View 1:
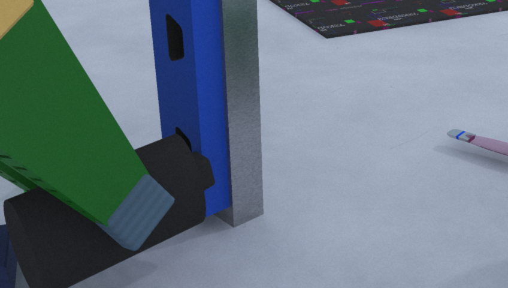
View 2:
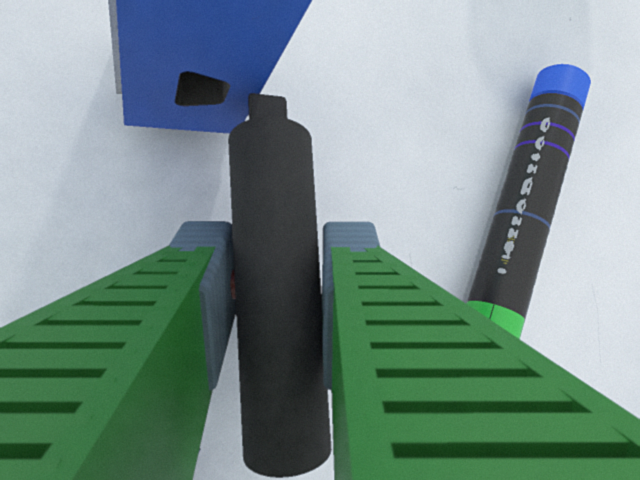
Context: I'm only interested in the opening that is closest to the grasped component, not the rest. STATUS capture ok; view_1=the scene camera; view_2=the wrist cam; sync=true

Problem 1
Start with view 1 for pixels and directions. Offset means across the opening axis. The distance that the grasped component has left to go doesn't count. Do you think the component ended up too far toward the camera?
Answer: Yes

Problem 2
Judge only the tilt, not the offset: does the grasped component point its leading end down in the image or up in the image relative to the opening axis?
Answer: Up

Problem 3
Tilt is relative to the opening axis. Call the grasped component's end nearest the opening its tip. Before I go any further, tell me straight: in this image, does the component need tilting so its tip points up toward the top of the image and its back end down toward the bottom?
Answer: No

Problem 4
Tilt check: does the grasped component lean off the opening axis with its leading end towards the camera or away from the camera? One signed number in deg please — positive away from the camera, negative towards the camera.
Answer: 1

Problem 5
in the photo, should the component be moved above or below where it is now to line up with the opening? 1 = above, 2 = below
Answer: 1

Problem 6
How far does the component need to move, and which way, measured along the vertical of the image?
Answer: 8.9 mm toward the top

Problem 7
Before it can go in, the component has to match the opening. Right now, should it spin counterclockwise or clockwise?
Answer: clockwise

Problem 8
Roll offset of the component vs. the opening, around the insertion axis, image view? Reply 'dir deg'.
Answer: ccw 17
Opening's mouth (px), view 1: (184, 150)
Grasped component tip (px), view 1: (206, 170)
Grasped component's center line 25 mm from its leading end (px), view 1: (142, 198)
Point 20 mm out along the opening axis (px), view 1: (133, 169)
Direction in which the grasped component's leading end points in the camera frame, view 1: [0.75, -0.32, 0.57]
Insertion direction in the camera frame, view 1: [0.77, -0.30, 0.56]
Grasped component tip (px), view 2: (268, 105)
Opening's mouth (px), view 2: (202, 91)
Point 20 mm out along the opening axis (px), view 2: (202, 199)
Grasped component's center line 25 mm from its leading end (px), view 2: (275, 232)
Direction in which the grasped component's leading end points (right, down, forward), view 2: [-0.06, -0.99, 0.11]
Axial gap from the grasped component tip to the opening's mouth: 0.3 mm
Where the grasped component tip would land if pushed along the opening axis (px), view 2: (268, 103)
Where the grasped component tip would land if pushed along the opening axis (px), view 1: (207, 170)

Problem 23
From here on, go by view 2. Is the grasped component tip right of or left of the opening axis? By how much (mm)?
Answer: 12.3 mm right

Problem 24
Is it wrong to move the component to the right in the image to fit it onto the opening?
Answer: Yes

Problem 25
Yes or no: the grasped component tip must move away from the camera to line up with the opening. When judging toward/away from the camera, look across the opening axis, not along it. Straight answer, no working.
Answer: No

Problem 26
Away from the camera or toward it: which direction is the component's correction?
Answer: Toward the camera.
